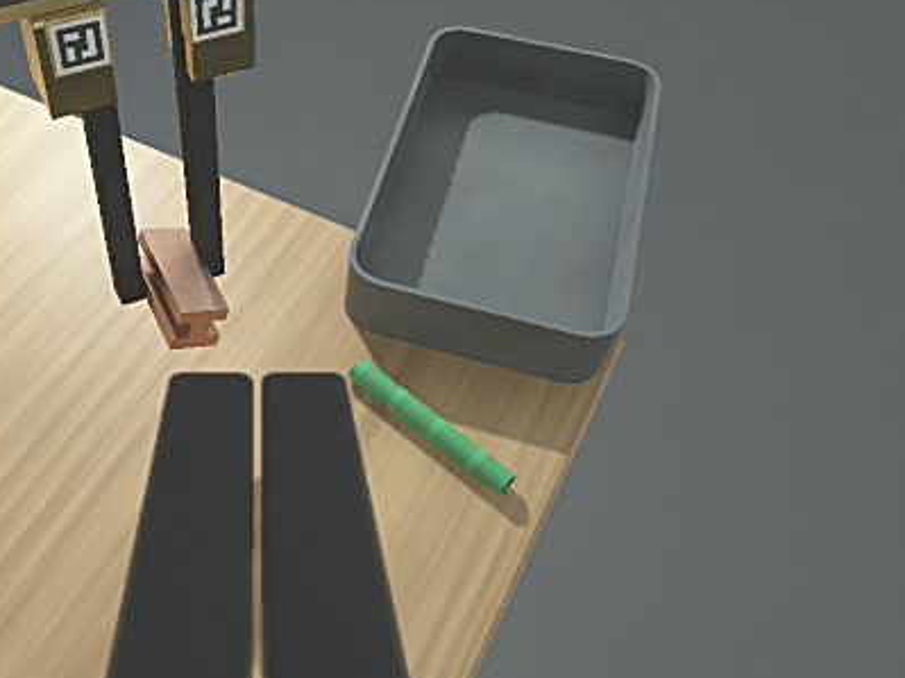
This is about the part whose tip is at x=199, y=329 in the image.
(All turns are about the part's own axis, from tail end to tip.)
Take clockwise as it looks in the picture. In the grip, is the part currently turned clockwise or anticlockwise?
Clockwise
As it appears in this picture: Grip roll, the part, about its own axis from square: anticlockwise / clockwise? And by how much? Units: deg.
Clockwise, 19°
